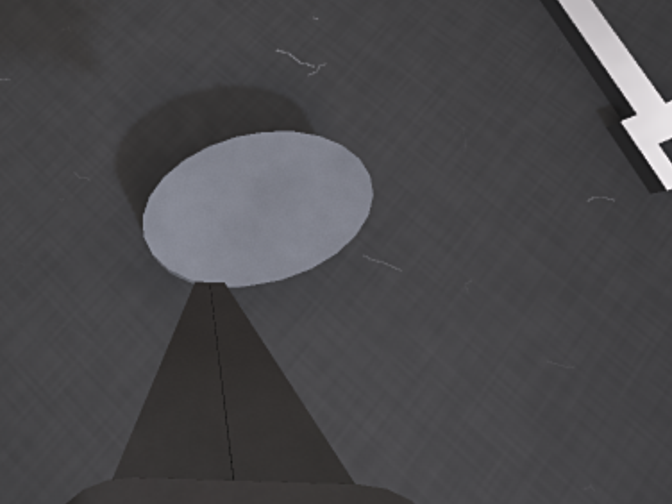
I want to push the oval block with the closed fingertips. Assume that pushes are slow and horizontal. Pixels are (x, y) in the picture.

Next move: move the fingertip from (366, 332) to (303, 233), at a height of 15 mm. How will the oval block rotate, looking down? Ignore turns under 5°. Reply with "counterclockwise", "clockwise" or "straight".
counterclockwise
